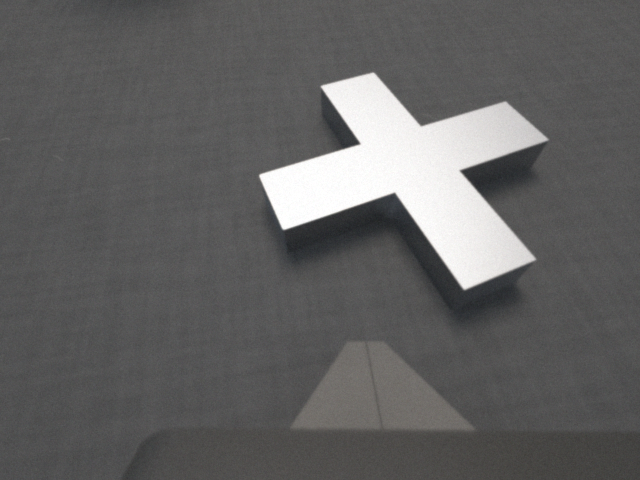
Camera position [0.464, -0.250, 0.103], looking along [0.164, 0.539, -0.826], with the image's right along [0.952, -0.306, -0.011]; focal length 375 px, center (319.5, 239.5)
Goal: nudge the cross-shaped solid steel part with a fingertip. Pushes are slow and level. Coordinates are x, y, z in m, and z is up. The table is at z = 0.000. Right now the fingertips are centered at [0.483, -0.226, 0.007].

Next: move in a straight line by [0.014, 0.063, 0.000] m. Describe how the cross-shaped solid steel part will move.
It slides, and turns clockwise by about 25° (seen from above).

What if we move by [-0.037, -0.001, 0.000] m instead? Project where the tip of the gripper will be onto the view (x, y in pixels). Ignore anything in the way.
[219, 410]

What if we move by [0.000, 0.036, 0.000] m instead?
[321, 247]
